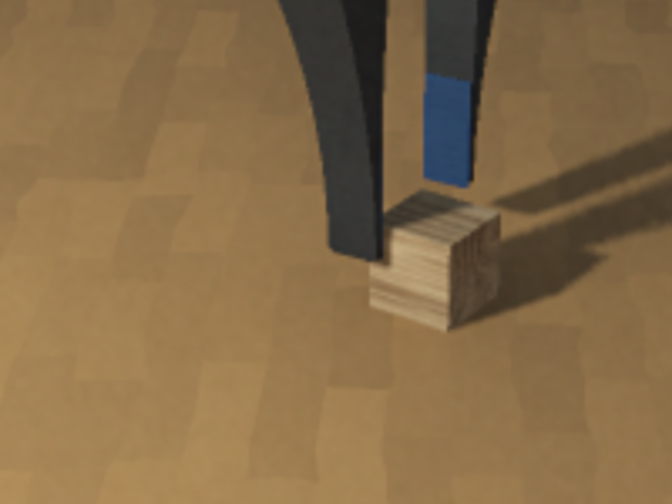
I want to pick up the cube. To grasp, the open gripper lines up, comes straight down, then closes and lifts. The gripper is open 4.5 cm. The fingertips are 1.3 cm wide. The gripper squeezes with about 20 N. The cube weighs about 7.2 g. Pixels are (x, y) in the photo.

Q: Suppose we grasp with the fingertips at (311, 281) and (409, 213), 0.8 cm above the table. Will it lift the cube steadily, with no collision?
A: No.
